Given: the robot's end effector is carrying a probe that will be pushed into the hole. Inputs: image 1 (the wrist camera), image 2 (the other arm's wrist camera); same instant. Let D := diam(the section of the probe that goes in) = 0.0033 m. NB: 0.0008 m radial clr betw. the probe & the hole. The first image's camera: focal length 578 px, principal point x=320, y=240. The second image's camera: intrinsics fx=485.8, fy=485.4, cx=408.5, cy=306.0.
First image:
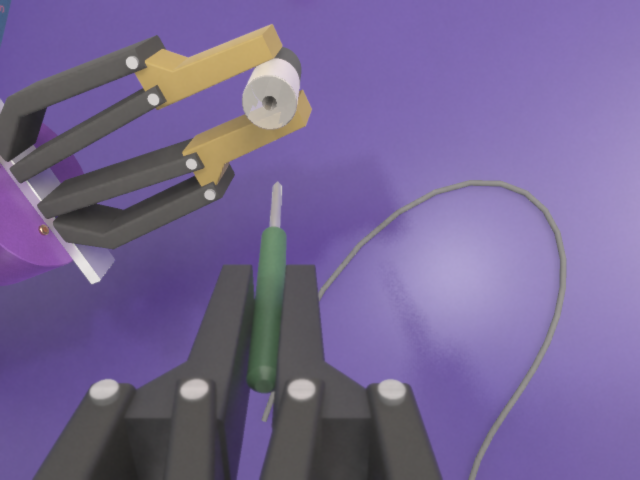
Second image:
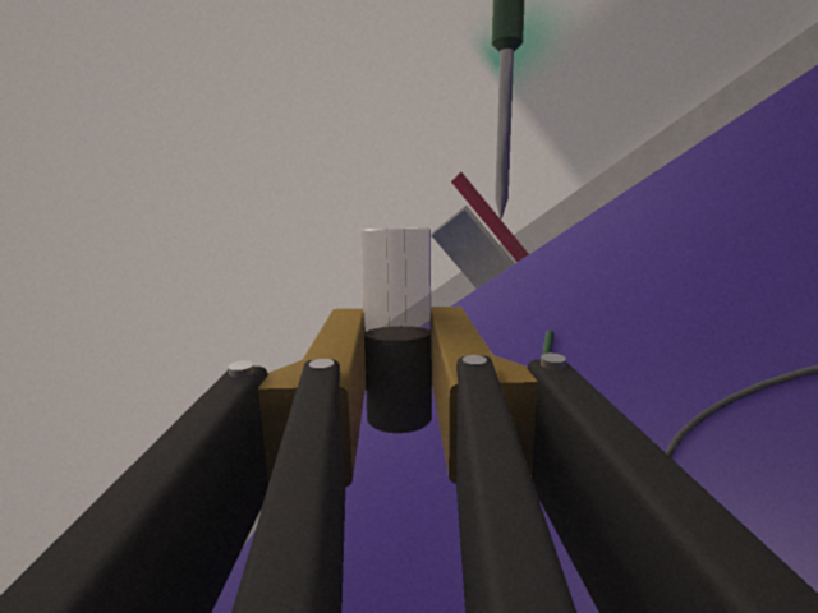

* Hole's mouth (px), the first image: x=269, y=103
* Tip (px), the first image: x=277, y=182
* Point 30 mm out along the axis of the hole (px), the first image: x=261, y=129
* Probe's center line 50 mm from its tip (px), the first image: x=273, y=251
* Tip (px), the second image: x=500, y=219
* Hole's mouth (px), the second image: x=395, y=228
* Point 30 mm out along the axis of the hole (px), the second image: x=393, y=112
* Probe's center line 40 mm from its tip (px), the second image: x=507, y=50
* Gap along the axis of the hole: 1.9 mm
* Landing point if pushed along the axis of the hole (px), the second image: x=500, y=226
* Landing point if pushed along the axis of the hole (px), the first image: x=278, y=180

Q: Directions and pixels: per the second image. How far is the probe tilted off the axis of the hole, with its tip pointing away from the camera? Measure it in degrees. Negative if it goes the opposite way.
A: -2

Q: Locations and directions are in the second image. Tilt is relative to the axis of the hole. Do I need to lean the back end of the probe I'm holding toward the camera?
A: Yes.

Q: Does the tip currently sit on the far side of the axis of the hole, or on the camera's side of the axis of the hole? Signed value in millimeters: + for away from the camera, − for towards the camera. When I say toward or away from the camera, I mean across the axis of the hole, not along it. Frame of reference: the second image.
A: -7.0

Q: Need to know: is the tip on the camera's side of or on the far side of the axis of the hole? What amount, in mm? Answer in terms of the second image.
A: Camera's side, 7.0 mm

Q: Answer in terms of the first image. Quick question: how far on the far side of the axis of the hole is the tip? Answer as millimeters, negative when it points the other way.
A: 26.9

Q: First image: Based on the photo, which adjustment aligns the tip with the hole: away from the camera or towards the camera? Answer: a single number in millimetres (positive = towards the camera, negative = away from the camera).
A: 26.9
